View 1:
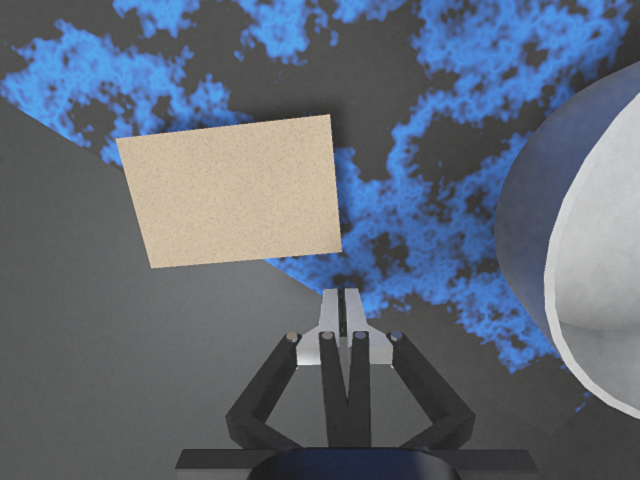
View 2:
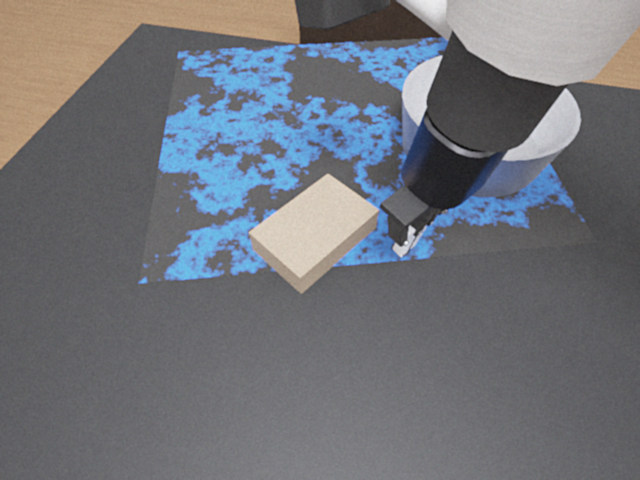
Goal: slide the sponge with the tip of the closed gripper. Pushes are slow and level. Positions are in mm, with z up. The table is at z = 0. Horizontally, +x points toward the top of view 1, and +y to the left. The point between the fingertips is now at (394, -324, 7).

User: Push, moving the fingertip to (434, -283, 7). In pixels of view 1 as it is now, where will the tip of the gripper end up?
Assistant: (262, 224)

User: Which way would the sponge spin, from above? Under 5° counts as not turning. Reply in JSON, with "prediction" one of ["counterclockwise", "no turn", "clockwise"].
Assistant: {"prediction": "no turn"}
